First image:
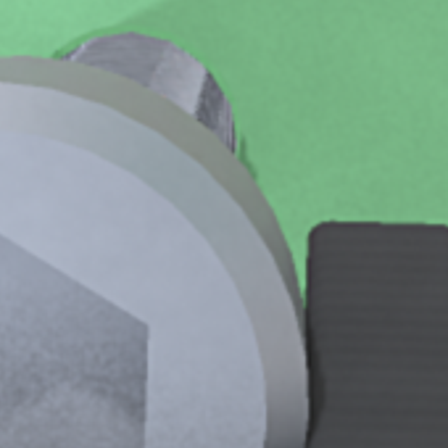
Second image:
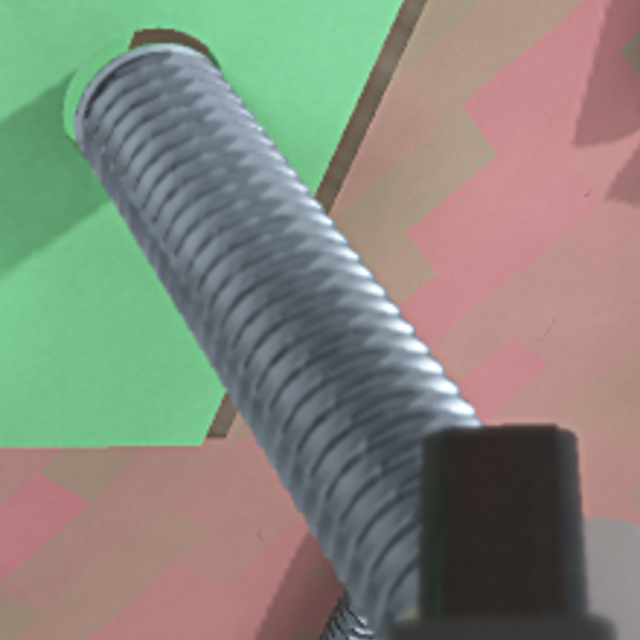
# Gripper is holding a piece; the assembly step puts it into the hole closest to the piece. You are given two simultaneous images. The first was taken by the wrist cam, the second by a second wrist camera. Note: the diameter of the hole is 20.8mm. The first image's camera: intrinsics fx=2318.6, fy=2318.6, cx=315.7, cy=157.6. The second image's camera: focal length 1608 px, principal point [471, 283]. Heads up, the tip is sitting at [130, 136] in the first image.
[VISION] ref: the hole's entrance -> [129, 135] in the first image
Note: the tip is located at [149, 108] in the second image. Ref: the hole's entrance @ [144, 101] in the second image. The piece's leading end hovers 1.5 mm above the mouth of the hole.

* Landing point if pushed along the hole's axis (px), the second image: [145, 102]
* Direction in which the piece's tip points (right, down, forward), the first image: [-0.01, -0.13, 0.99]
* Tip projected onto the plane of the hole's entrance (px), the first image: [131, 135]
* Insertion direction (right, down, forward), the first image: [-0.02, -0.13, 0.99]
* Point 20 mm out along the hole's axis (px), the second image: [204, 190]
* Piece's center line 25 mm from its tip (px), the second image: [226, 222]
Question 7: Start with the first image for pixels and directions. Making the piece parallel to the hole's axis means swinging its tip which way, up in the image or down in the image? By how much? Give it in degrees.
0.0°
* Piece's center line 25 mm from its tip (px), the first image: [110, 173]
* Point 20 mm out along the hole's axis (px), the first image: [114, 163]
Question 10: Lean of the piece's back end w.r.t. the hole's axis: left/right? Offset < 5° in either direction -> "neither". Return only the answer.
neither
